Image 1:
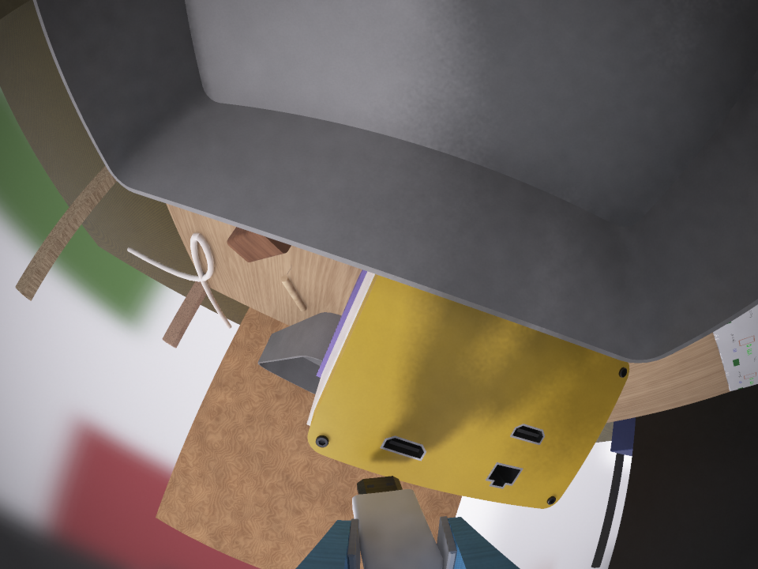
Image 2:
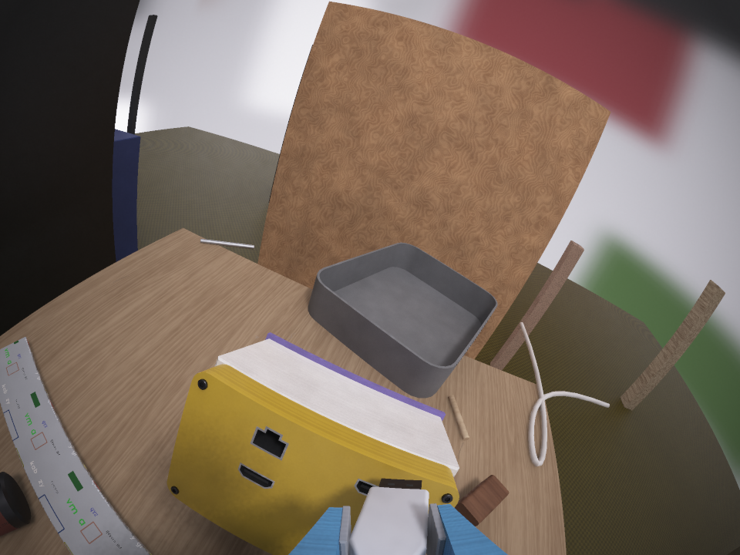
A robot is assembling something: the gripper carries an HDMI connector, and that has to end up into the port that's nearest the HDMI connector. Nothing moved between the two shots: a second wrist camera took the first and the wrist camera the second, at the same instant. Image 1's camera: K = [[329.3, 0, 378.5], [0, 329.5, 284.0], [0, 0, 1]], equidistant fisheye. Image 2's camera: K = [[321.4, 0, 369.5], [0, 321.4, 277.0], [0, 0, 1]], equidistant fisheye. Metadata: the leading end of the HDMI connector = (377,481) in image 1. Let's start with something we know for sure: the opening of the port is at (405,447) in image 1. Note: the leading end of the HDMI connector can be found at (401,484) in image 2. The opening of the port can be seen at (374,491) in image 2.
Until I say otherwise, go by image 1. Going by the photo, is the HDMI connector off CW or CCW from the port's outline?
It's off 24° CCW.
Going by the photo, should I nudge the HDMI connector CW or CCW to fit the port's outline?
Nudge it 24° CW.
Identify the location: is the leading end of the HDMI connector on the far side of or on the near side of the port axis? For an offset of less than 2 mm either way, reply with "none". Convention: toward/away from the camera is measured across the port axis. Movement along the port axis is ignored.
far side
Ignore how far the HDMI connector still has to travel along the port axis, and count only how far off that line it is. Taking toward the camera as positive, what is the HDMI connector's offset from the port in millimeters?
-7.0 mm
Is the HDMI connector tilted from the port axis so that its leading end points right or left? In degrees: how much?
left, 5 degrees
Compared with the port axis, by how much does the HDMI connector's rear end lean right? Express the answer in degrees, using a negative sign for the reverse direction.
5
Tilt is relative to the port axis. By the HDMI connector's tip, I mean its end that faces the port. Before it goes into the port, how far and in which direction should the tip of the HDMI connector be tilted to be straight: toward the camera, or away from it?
6° away from the camera
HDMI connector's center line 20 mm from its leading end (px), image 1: (390,524)
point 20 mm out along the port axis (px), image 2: (370,524)
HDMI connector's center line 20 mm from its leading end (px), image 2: (395,515)
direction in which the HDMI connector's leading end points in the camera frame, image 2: [0.18, 0.13, 0.98]
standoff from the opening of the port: 7.5 mm
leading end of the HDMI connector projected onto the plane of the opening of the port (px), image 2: (401,473)
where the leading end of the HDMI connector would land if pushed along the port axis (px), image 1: (376,469)
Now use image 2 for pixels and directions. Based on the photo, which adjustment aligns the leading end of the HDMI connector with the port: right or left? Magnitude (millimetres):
left, 9.7 mm
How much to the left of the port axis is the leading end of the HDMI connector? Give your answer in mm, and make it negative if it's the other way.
-9.7
